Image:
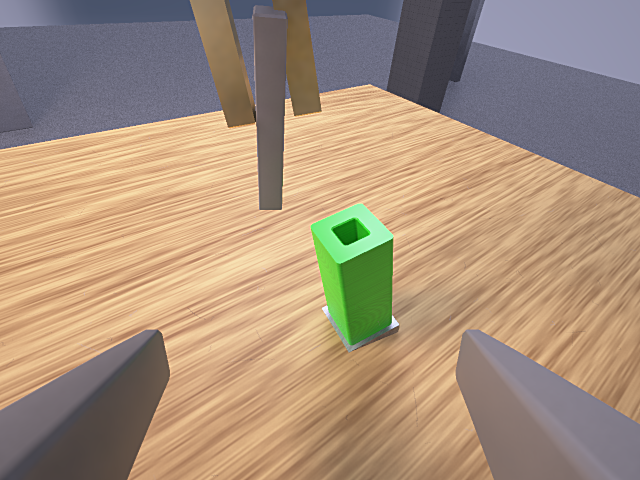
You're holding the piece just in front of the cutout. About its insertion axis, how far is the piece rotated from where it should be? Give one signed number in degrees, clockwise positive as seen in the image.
+20.9°

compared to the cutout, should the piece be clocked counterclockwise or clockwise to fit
counterclockwise

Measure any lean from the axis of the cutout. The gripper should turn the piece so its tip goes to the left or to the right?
So the tip goes to the right.

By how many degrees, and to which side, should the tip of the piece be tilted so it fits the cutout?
13.0° to the right

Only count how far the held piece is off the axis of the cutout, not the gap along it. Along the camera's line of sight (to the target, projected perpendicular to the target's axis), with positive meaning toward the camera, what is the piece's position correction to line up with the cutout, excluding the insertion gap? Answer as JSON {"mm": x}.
{"mm": 26}

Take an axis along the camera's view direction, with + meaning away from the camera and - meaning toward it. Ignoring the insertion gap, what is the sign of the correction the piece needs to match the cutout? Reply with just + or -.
-

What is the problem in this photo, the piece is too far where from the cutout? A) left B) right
A

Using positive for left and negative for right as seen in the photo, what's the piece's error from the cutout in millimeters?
+31 mm

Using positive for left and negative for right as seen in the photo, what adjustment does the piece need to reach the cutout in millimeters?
-31 mm
